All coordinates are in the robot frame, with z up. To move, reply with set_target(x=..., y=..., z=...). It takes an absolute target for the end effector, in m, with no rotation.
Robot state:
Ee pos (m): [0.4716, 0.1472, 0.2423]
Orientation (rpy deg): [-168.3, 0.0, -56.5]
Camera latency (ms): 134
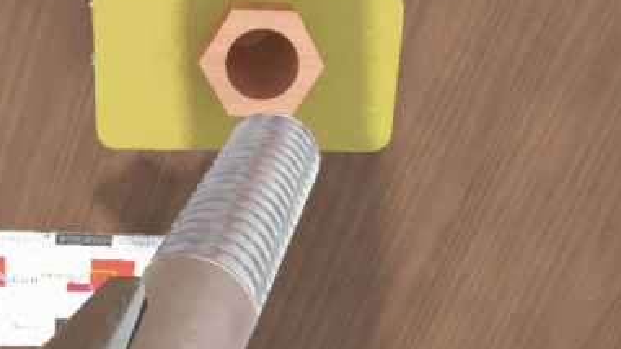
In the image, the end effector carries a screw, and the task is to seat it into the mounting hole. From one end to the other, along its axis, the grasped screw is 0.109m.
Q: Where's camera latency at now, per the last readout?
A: 134 ms
